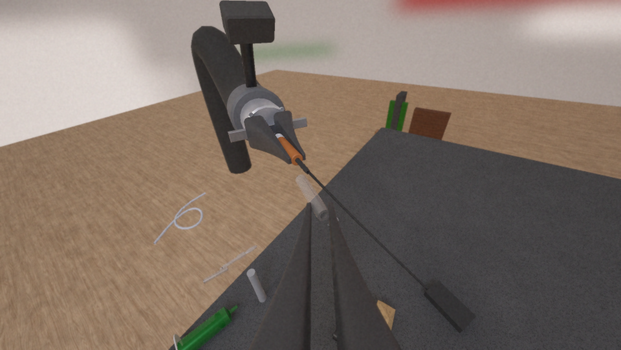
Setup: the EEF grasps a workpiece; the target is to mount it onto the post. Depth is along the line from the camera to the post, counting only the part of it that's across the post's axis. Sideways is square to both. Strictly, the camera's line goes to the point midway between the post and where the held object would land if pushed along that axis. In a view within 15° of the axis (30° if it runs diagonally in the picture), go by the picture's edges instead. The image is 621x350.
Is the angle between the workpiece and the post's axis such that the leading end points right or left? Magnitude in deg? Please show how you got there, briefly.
Leading end at (300, 179)
30 mm back along its center line: (316, 204)
If it were straight, that would be at (319, 203)
The difference has a component of 2.7 px left
At about 1.68 px/mm, that's 2.7 / 1.68 = 1.6 mm
Its back end leans asin(1.6 / 30) = 3° that way, so its leading end points right
So: 3 degrees right
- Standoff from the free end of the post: 0.9 mm
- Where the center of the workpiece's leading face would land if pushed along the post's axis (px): (300, 178)
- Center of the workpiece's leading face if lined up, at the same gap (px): (308, 172)
